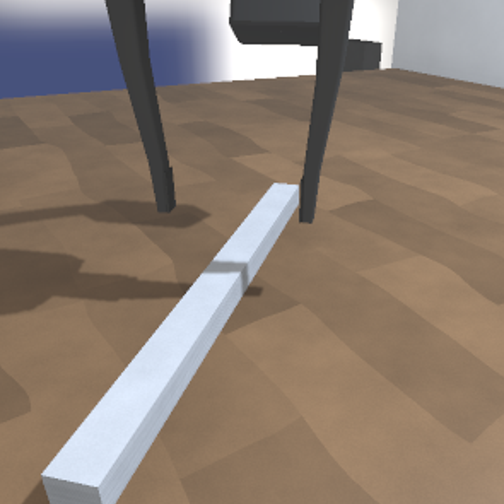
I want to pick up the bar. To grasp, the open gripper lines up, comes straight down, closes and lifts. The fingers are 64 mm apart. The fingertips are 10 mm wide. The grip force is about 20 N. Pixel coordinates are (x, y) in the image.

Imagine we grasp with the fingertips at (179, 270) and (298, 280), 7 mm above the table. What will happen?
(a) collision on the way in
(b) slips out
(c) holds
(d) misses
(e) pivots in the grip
c
